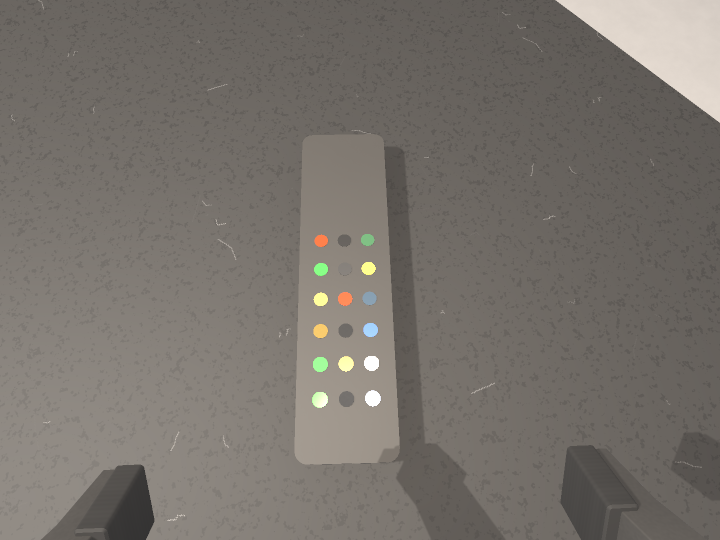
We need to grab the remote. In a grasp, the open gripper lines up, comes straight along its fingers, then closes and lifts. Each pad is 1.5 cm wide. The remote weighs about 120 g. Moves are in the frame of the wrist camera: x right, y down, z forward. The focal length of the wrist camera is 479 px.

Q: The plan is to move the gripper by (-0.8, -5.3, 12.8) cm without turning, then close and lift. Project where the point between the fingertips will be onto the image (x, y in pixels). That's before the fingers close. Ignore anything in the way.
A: (342, 269)

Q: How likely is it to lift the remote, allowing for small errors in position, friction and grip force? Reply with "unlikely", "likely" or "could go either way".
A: likely

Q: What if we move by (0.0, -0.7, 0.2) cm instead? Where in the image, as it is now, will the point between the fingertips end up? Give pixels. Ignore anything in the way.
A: (358, 451)

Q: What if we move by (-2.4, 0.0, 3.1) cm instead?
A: (282, 439)

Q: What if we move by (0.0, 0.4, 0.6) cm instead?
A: (356, 488)

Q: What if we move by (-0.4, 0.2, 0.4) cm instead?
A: (342, 486)
